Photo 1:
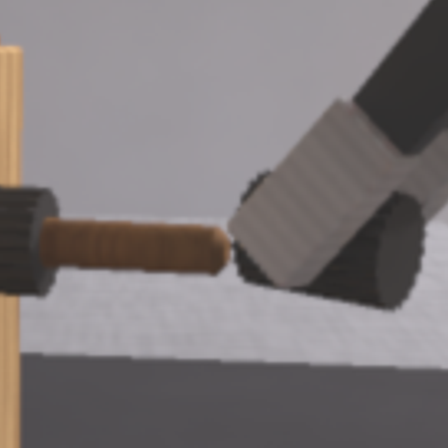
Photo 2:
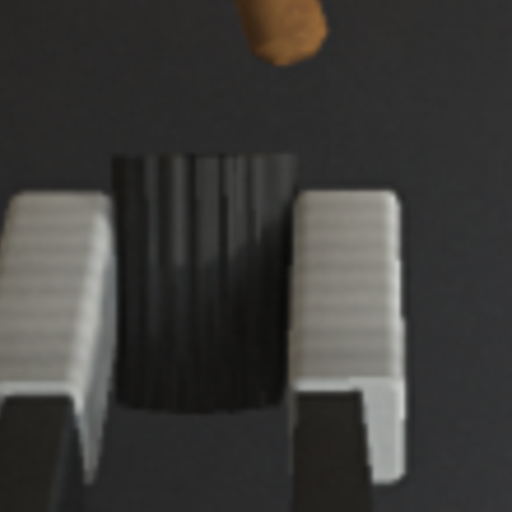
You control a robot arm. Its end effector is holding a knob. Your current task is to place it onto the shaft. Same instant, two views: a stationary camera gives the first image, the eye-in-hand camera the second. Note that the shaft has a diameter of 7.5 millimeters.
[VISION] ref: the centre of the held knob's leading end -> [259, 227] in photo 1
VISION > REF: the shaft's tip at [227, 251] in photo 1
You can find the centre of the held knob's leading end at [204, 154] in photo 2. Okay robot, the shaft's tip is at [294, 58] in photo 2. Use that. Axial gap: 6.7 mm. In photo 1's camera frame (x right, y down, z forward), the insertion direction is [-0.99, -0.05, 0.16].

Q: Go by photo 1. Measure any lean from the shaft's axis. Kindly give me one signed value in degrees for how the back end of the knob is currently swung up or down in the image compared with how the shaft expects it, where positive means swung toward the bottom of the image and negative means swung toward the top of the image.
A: +7°

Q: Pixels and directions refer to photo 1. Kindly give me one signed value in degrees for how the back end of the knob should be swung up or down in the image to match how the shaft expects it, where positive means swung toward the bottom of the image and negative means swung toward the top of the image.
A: -7°

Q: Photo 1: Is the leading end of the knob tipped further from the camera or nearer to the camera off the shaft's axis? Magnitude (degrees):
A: further, 16 deg

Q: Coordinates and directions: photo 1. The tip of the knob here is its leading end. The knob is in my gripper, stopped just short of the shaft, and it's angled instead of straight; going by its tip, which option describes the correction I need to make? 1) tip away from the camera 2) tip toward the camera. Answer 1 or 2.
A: 2

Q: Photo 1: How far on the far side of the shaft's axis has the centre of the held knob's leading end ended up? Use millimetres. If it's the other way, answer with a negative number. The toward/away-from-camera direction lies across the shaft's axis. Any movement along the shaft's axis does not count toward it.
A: -10.7

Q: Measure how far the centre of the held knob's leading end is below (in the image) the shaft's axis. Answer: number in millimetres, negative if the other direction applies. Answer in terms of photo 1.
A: -3.7

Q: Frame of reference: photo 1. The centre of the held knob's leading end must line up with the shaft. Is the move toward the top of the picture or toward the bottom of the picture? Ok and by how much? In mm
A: down, 3.7 mm
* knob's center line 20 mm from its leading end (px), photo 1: [385, 250]
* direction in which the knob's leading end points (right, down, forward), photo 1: [-0.89, -0.18, 0.42]
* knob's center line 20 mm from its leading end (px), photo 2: [208, 373]
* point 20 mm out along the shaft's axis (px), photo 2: [357, 262]
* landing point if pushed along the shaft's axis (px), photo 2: [183, 84]
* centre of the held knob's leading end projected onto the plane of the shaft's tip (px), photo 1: [213, 225]

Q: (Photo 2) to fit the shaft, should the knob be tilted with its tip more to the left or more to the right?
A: left

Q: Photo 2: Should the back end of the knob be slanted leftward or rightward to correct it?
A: It should be slanted rightward.
